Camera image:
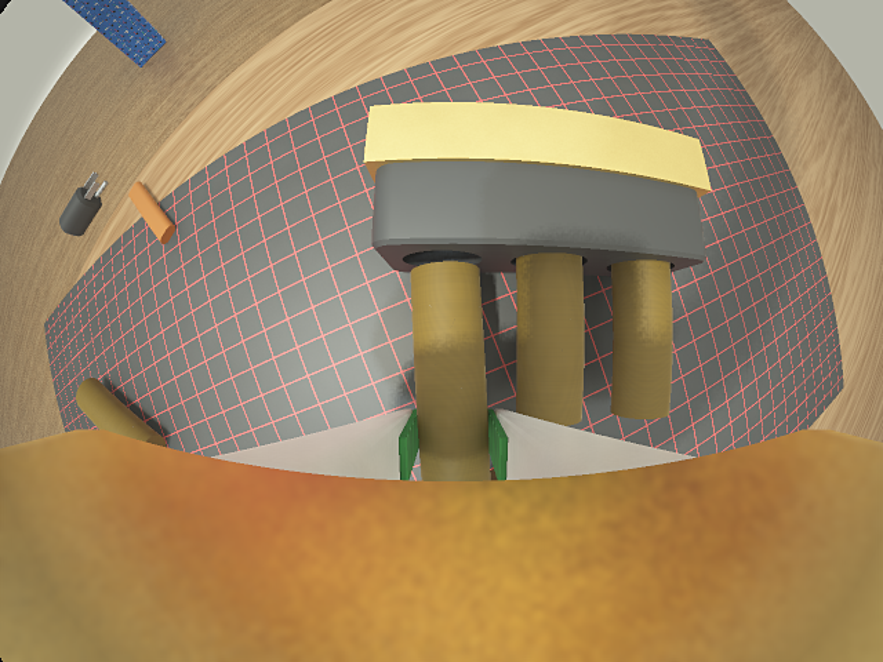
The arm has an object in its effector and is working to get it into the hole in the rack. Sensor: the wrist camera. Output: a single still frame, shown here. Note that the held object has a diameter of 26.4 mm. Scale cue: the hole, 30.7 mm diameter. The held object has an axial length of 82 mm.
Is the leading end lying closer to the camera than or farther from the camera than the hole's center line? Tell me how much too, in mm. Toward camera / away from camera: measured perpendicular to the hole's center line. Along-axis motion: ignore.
Hard to tell from this view: somewhere between 5.0 mm closer and 6.0 mm farther. I'd look again from closer, or from another side.

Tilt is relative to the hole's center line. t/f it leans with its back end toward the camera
true

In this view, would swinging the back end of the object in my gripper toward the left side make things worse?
No

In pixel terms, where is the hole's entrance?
(442, 260)

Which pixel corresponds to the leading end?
(444, 271)

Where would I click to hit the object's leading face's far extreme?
(444, 279)

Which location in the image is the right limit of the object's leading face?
(479, 270)

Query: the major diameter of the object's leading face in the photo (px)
69

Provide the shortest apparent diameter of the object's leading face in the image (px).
18

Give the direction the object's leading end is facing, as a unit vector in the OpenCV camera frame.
[-0.05, -1.00, 0.08]

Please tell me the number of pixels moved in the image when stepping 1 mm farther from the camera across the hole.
0.6

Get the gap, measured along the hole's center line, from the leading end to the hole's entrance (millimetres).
4.4

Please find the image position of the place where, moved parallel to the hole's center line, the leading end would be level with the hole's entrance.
(444, 260)
